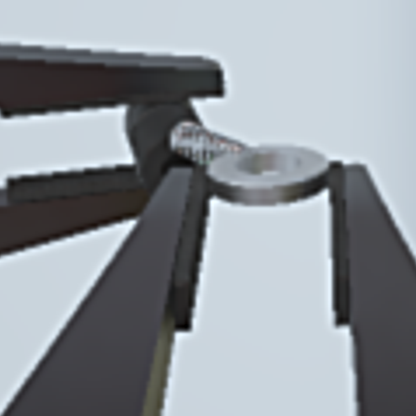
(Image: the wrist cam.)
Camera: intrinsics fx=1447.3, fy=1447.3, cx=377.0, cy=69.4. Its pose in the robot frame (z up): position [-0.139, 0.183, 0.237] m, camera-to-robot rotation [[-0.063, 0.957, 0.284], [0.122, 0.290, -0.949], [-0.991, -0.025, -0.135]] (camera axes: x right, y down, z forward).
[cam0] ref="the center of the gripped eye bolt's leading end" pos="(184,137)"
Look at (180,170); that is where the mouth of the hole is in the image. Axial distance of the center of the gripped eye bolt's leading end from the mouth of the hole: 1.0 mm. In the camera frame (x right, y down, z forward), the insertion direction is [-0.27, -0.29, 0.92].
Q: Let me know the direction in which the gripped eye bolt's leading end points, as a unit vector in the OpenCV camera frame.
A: [-0.62, -0.19, 0.76]
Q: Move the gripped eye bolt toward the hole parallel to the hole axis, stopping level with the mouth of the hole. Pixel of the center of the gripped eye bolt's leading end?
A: (183,135)
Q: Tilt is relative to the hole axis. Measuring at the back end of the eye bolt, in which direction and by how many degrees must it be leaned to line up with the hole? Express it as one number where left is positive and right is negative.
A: +22°
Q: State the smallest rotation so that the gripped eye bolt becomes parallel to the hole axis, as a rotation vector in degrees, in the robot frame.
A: [22, -1, -4]
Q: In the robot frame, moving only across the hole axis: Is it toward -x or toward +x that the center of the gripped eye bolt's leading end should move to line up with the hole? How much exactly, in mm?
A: +x, 5.6 mm
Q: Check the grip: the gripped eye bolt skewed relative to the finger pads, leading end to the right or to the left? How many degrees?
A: left, 36°
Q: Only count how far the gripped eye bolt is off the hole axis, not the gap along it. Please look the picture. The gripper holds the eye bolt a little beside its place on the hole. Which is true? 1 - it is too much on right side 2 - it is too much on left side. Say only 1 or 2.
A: 1
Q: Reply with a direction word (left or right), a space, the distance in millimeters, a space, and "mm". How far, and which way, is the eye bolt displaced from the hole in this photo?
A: right 2.5 mm
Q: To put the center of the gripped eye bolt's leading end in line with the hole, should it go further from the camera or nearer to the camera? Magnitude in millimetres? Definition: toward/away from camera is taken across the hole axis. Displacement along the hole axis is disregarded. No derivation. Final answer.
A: further, 5.0 mm
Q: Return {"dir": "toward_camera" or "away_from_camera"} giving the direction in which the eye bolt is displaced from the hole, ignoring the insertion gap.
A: {"dir": "toward_camera"}
